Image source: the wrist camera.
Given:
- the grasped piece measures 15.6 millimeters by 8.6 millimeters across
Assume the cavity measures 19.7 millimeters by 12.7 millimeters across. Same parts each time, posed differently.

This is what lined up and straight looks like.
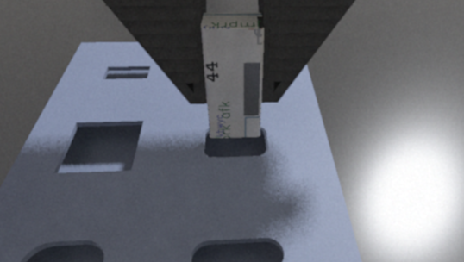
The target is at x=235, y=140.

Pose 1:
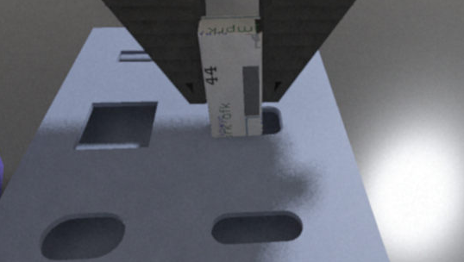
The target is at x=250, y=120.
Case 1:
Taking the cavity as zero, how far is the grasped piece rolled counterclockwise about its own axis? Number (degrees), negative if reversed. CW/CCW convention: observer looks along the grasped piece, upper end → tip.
0

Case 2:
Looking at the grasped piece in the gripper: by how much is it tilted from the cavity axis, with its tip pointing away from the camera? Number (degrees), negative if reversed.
4

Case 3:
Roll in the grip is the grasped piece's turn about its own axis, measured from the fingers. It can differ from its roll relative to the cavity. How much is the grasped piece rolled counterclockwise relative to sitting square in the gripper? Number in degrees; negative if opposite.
0
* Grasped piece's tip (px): x=236, y=126
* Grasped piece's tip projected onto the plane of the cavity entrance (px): x=236, y=128

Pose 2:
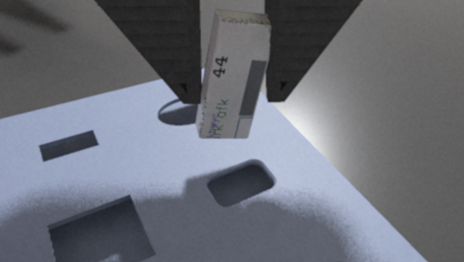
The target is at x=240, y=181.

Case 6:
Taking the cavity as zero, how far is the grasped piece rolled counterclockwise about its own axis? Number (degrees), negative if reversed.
-16

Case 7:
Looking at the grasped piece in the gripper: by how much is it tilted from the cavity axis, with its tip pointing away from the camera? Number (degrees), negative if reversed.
-5

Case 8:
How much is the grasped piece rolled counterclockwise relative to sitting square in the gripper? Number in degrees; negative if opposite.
13
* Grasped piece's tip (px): x=221, y=130
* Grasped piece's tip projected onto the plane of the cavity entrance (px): x=221, y=157

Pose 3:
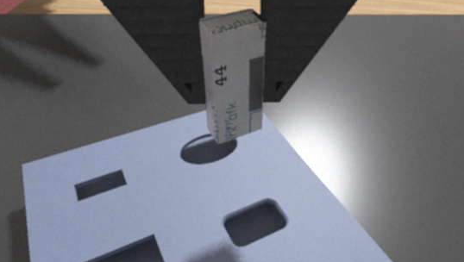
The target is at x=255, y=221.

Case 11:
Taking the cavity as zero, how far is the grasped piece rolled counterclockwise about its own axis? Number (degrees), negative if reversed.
0

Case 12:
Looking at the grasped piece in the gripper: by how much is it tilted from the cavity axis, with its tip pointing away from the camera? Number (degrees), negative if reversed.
2

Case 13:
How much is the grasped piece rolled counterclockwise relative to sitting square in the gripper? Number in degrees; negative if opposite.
25
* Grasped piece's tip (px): x=235, y=128
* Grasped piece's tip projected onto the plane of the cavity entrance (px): x=236, y=190

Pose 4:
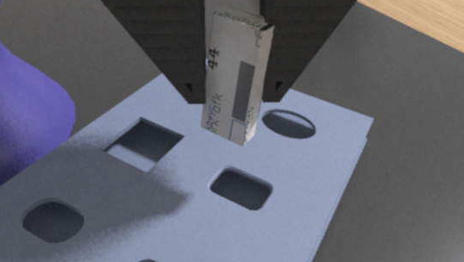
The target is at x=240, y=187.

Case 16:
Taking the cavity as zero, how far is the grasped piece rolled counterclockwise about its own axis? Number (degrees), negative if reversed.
0

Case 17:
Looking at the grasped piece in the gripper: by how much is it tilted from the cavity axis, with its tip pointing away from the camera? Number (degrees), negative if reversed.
-4

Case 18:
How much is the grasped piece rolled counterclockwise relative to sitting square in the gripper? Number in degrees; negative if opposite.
-31
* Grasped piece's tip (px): x=227, y=130
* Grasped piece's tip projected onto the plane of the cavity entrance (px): x=226, y=179

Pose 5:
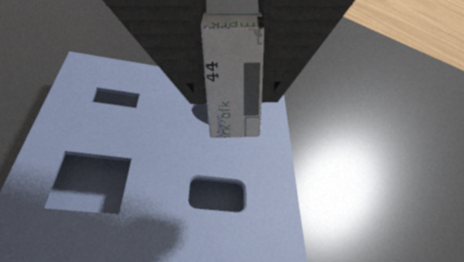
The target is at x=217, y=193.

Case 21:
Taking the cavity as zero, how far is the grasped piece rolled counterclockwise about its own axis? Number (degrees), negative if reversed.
0

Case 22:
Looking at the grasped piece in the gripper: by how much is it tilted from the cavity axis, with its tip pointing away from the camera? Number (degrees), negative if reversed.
-2

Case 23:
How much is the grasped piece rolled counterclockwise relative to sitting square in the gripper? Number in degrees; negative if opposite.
0
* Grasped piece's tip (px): x=235, y=128
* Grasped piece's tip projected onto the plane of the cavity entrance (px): x=218, y=179

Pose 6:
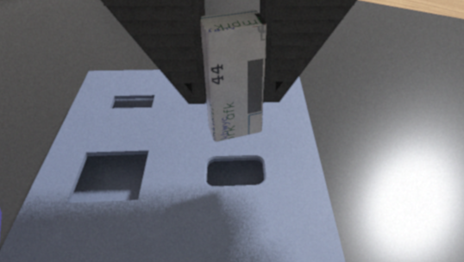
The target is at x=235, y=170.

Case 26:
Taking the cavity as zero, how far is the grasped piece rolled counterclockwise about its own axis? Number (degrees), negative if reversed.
15

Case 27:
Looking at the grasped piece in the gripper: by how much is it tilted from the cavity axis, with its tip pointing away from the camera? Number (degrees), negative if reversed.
1

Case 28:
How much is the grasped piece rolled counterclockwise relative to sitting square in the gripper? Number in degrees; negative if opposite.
15
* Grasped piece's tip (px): x=235, y=128
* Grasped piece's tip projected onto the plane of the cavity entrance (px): x=236, y=170

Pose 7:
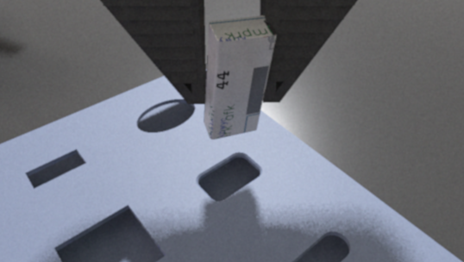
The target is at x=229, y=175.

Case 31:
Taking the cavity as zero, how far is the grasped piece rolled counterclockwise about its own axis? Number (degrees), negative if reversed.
-19

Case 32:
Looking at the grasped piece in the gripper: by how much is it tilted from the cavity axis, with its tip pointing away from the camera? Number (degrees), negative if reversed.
7

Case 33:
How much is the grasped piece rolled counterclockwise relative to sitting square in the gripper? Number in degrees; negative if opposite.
18
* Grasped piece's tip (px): x=230, y=125
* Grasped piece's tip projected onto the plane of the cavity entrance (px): x=231, y=162
